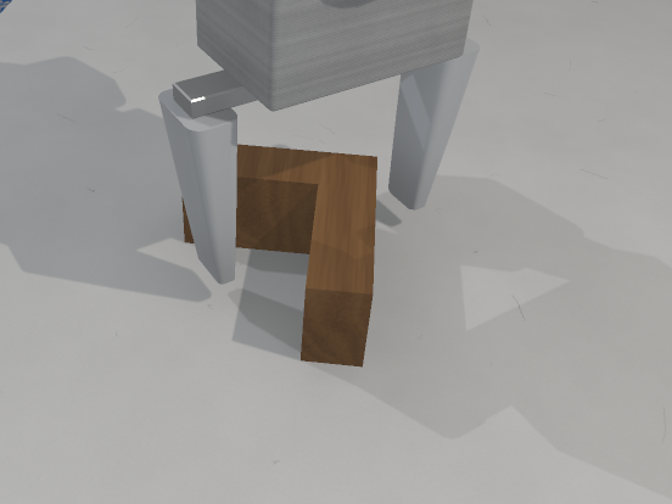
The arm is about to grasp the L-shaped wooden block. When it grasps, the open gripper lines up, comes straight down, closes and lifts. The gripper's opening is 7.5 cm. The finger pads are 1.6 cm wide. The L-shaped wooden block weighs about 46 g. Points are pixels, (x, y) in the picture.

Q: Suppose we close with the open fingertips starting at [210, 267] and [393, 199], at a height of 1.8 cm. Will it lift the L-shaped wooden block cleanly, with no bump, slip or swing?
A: Yes
